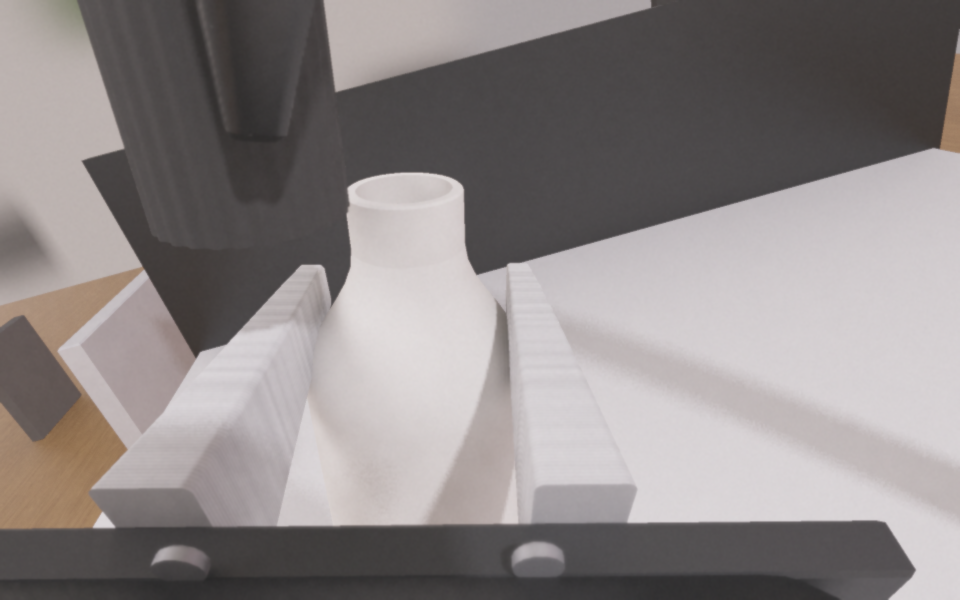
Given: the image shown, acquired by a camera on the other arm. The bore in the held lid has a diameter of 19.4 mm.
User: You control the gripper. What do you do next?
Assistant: Move the held lid 21 mm right and 15 mm away from the camera. Then slide it straight on.
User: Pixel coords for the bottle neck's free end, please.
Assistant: [404, 188]
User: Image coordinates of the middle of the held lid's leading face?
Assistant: [255, 213]
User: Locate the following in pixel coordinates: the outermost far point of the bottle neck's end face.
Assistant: [396, 172]
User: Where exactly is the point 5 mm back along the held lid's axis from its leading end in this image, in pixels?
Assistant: [246, 173]
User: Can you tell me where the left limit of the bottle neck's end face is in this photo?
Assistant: [344, 193]
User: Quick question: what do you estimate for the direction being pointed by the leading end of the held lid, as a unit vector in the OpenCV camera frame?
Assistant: [0.01, 0.88, 0.48]
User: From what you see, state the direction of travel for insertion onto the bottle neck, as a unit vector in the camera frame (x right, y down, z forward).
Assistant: [0.01, 0.88, 0.48]
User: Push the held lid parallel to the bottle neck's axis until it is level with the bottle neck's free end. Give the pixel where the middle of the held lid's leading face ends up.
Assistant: [260, 234]
